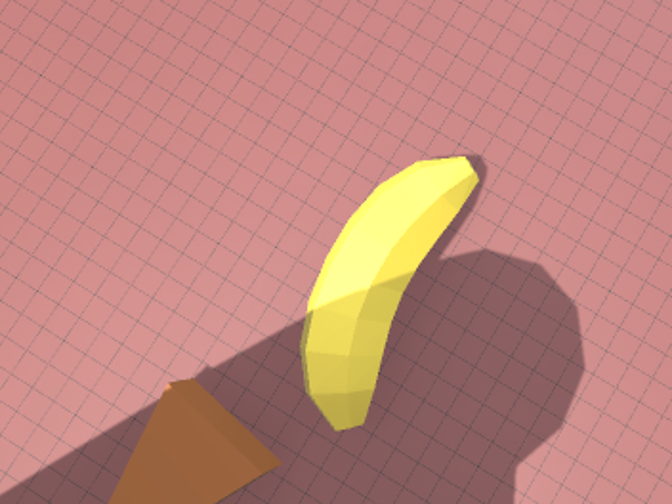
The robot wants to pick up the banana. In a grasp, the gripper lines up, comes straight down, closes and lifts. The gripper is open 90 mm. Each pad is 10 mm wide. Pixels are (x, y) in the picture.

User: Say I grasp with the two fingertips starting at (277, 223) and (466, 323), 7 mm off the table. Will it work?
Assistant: Yes.
